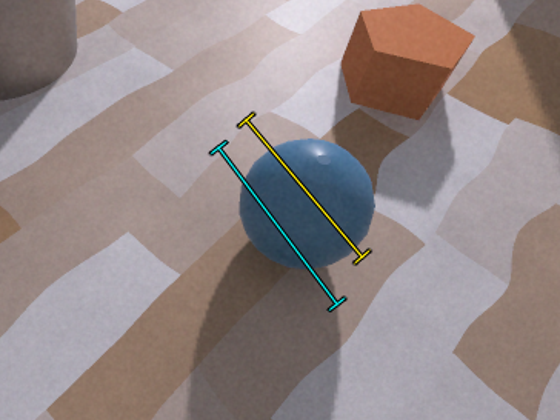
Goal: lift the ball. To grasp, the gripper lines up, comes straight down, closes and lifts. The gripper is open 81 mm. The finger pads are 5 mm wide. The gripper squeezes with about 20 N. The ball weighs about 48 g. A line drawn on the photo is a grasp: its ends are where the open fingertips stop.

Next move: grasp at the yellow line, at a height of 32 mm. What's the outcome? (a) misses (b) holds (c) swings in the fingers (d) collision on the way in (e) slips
b
